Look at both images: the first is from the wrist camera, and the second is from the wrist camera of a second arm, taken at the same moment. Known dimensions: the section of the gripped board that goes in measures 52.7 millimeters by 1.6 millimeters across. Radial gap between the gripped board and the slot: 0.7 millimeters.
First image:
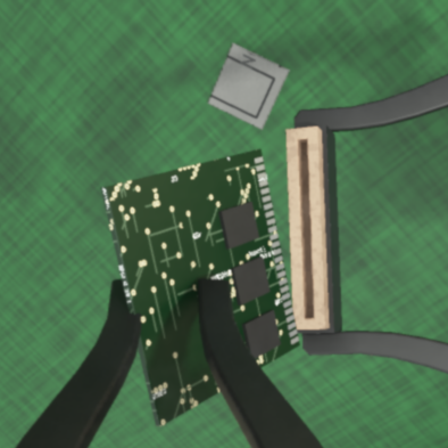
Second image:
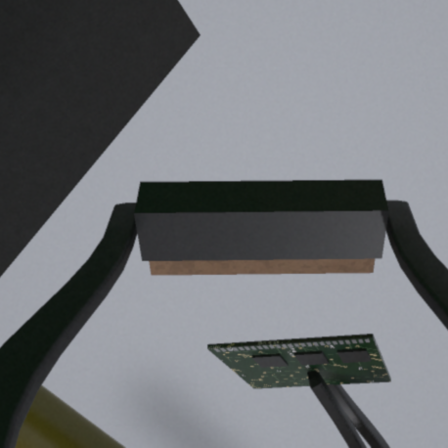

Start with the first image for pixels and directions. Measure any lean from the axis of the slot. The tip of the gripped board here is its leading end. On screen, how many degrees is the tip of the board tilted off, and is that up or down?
15°, up

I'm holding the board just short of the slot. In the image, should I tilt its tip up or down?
Down

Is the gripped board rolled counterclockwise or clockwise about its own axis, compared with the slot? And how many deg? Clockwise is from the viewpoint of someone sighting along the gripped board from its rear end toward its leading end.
4° counterclockwise

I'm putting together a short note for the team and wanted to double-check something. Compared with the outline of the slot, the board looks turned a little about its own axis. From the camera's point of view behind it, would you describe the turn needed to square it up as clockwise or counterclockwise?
Clockwise

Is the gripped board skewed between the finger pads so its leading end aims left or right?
right

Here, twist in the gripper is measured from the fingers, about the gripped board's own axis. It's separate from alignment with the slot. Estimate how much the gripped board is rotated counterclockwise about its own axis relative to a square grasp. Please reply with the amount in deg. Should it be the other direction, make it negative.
17

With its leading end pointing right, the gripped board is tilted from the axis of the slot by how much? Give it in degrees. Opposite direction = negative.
21

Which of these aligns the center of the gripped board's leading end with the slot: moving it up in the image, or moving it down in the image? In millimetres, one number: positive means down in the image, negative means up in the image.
-8

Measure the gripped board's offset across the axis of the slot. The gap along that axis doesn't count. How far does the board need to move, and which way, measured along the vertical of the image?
8 mm toward the top
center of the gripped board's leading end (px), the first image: [278, 248]
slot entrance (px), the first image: [305, 228]
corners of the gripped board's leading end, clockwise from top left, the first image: [257, 152], [262, 151], [300, 342], [295, 342]
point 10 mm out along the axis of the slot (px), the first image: [298, 226]
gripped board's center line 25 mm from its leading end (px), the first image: [222, 272]
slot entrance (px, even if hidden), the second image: [262, 261]
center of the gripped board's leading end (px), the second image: [287, 341]
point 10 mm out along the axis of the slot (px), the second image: [262, 286]
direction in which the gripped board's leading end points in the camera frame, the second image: [-0.24, -0.44, -0.87]
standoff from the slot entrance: 36 mm
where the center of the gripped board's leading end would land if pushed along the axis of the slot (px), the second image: [290, 260]
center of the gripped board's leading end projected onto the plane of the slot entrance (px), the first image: [305, 254]
